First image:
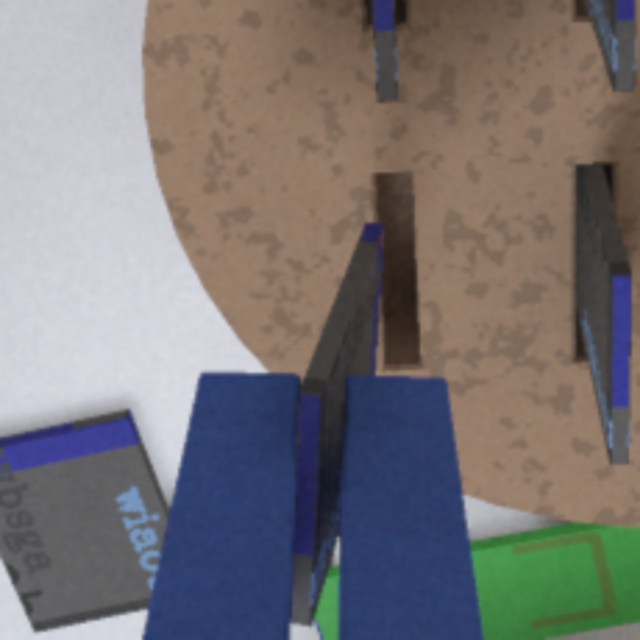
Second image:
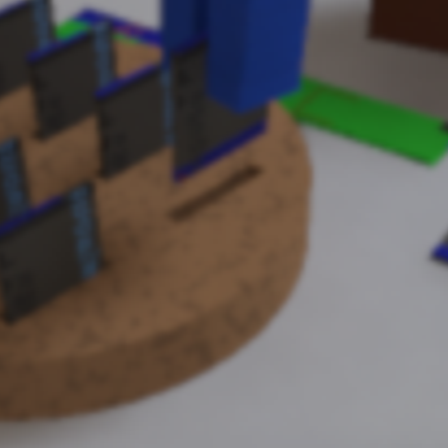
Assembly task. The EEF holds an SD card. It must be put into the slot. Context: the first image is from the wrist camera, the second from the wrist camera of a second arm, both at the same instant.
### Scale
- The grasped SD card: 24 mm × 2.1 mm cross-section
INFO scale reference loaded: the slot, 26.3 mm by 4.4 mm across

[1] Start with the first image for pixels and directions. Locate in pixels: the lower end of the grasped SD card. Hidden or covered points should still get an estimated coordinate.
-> (369, 322)
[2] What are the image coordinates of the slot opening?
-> (398, 273)
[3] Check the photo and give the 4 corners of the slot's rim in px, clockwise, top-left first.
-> (374, 175), (412, 173), (421, 366), (384, 367)
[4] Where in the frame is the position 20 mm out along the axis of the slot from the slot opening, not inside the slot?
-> (401, 387)
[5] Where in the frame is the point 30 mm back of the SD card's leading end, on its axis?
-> (309, 498)
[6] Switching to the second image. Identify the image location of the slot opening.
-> (214, 192)
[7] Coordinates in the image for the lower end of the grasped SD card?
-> (219, 156)
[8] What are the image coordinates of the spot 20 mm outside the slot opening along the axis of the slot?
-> (213, 107)
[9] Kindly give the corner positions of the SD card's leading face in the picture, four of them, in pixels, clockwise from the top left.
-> (171, 180), (260, 127), (267, 132), (177, 186)
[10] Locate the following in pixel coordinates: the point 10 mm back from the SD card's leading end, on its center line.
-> (221, 118)
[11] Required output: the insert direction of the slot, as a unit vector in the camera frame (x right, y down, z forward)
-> [0.05, 0.65, 0.76]
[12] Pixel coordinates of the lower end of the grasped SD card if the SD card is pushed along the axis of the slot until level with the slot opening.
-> (220, 201)
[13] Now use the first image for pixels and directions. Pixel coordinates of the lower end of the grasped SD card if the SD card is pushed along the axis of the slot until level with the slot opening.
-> (369, 263)
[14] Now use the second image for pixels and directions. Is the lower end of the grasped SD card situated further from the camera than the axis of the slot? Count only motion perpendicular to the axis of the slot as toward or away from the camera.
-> no
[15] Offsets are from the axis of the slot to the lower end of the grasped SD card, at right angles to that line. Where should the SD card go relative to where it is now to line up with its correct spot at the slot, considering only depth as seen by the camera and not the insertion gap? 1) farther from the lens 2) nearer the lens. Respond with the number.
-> 1
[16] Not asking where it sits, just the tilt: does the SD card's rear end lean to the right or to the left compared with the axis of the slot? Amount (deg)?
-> right, 2 degrees
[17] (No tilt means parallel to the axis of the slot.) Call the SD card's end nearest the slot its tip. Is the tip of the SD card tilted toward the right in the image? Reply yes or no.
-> no
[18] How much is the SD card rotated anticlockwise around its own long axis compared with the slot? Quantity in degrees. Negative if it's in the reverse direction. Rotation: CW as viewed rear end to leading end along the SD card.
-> -5
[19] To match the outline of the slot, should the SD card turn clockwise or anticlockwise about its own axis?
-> anticlockwise
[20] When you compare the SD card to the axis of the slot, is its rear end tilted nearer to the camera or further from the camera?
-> nearer
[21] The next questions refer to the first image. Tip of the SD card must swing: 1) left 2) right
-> 1
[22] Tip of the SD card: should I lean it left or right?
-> Left.
